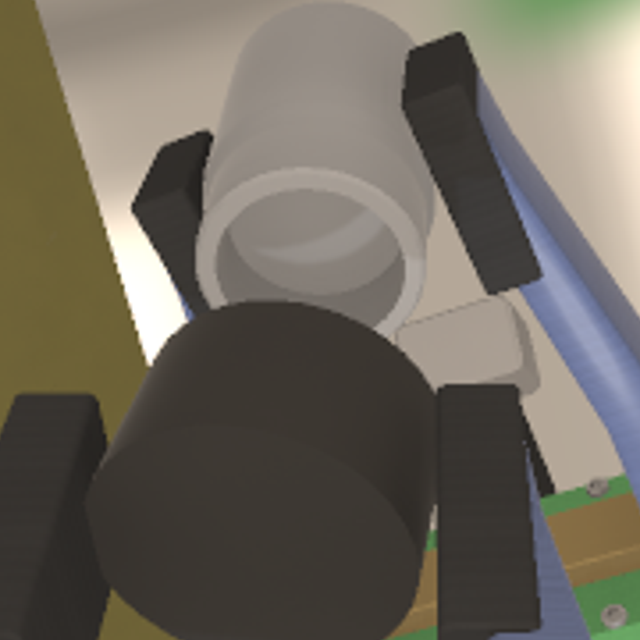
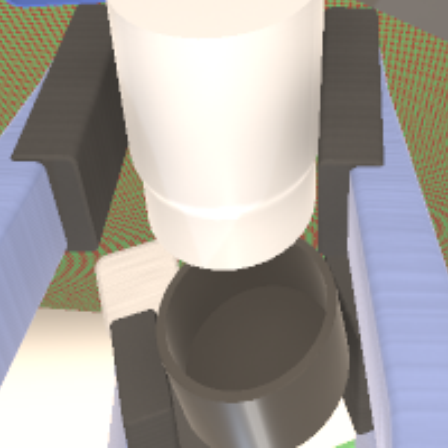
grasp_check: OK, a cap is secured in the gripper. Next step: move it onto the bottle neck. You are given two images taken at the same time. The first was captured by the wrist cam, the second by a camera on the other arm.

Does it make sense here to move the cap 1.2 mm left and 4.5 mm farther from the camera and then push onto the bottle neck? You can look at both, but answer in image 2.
No. Swing the cap's rear end 8.2° left, pivoting on its leading end. Then make that move, and slide it straight on.
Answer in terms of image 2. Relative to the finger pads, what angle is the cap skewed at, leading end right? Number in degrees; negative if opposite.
-8.3
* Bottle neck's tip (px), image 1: (310, 270)
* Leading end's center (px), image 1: (295, 422)
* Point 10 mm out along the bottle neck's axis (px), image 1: (305, 310)
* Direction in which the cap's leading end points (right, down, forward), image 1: [0.14, -0.57, 0.81]
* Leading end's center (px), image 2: (246, 306)
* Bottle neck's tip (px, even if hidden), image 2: (232, 200)
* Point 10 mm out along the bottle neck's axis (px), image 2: (235, 233)
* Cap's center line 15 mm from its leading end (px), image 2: (258, 345)
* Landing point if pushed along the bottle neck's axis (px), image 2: (239, 216)
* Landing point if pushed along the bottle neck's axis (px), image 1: (310, 296)
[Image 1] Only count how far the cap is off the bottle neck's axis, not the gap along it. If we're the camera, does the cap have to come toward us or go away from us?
toward us
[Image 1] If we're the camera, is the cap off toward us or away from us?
away from us
